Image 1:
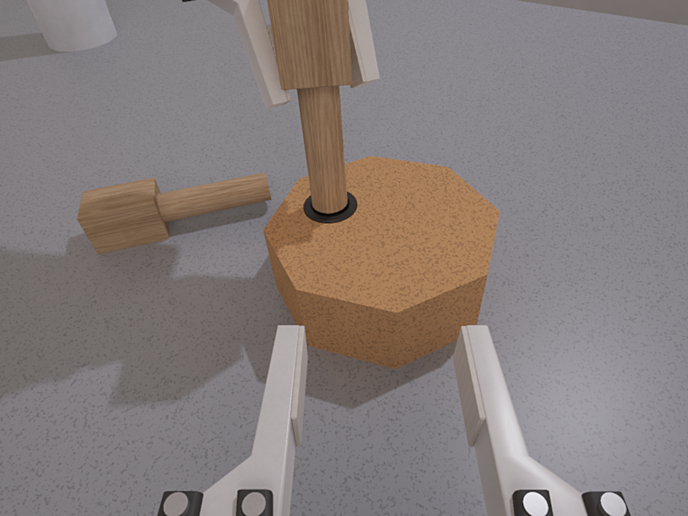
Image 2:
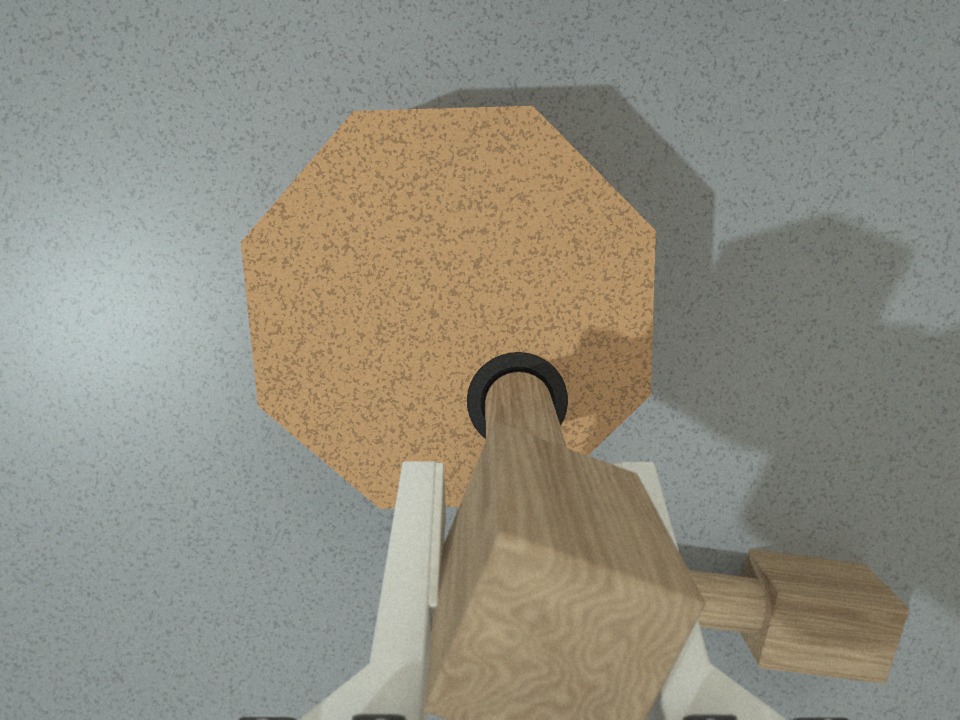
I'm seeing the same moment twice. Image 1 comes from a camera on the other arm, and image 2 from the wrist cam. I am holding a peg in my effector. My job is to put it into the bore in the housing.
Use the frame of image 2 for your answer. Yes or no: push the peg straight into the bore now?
Yes. It's lined up and straight, so push it straight in.
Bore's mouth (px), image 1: (330, 204)
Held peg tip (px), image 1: (329, 201)
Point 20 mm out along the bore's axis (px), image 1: (326, 168)
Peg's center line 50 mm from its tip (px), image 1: (319, 100)
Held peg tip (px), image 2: (518, 404)
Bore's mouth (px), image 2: (517, 402)
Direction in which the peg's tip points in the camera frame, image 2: [0.00, -0.24, 0.97]
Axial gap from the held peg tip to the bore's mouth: 1.3 mm
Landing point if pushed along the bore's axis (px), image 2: (518, 402)
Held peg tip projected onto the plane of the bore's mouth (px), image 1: (329, 204)
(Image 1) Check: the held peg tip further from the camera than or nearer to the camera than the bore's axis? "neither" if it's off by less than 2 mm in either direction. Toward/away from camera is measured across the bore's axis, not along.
neither
